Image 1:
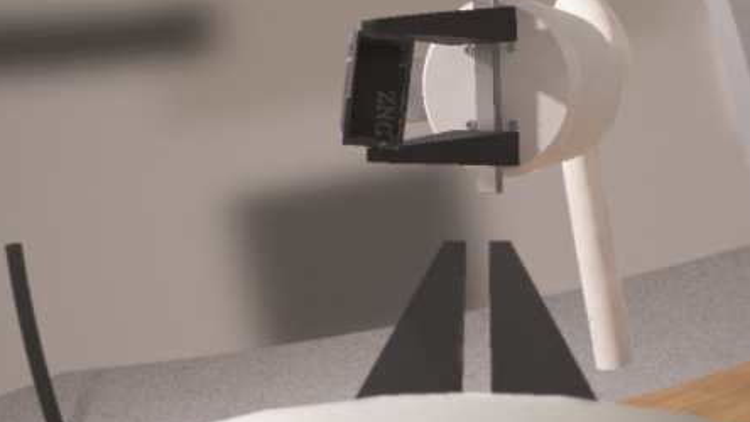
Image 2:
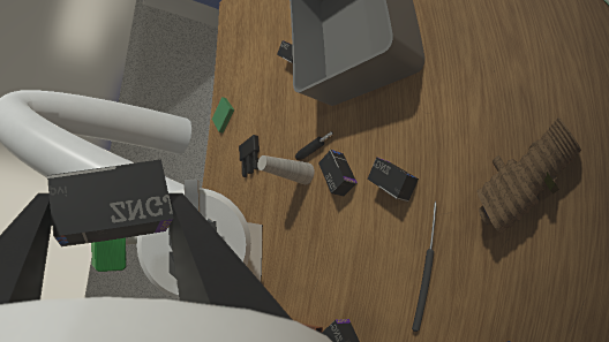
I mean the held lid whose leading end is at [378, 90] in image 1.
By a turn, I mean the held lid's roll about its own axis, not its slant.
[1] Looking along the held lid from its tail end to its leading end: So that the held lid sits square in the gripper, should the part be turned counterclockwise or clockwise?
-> clockwise
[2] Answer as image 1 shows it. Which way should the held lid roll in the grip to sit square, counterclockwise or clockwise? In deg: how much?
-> counterclockwise, 9°
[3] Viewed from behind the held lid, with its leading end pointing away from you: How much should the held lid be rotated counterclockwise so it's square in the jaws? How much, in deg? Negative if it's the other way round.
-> -9
